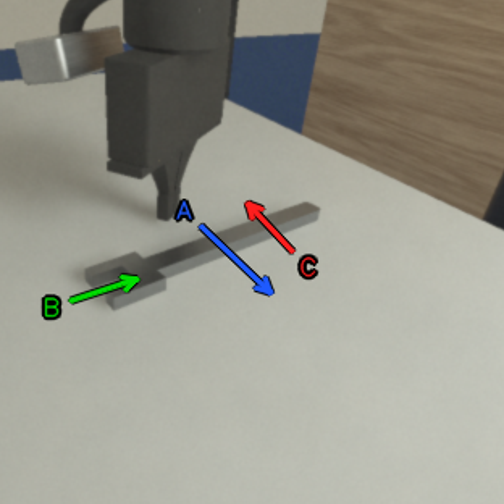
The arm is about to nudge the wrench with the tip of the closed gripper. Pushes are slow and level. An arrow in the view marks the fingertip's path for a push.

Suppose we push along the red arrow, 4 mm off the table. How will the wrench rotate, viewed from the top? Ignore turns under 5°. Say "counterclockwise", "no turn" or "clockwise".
counterclockwise
